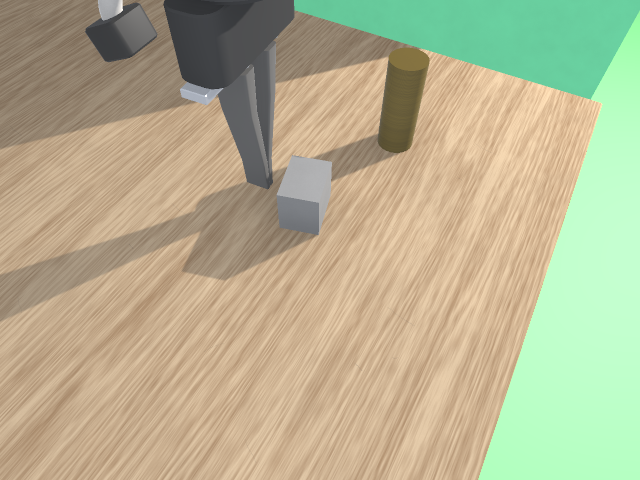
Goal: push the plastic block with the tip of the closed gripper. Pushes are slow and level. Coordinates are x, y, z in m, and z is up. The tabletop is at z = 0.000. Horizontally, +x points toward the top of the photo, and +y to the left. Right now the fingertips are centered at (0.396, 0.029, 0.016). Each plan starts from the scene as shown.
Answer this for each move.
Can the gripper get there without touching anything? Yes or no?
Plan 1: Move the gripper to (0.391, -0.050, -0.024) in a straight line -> No
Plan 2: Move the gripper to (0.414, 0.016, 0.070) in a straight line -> Yes
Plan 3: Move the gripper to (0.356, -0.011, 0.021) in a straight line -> No
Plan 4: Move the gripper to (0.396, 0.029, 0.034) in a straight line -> Yes
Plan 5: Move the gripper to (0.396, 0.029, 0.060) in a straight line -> Yes
